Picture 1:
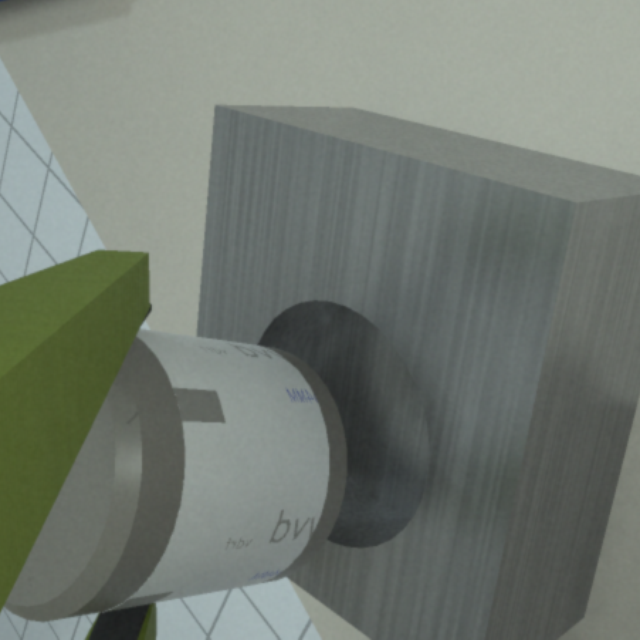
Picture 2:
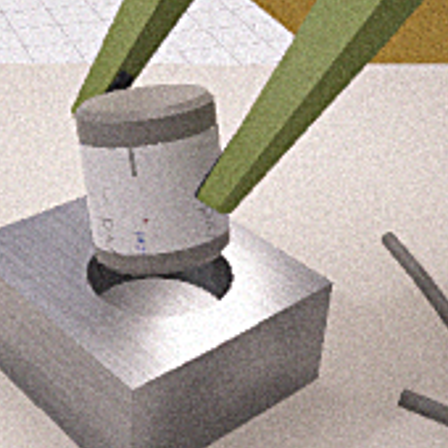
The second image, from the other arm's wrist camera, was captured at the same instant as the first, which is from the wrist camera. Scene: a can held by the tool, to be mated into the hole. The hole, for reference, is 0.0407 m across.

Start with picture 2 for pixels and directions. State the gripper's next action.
Tilt the can's rear end 10° right and 14° closer to the camera, pivoting on its leading end. Shift the can 6.1 mm farther from the camera. Then push it straight in.
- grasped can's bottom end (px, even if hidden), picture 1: (262, 462)
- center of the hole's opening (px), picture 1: (330, 424)
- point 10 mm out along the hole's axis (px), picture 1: (284, 440)
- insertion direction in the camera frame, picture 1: [0.67, -0.14, 0.73]
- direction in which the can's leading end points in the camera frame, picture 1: [0.58, 0.14, 0.80]
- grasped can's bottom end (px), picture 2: (164, 252)
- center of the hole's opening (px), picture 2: (160, 272)
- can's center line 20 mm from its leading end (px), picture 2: (154, 180)
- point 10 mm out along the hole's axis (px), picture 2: (162, 241)
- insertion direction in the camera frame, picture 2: [-0.05, 0.86, 0.50]
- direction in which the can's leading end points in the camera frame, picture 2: [0.12, 0.95, 0.27]
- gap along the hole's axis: 10.7 mm
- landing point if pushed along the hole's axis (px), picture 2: (162, 285)
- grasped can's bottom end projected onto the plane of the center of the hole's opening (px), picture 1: (311, 444)
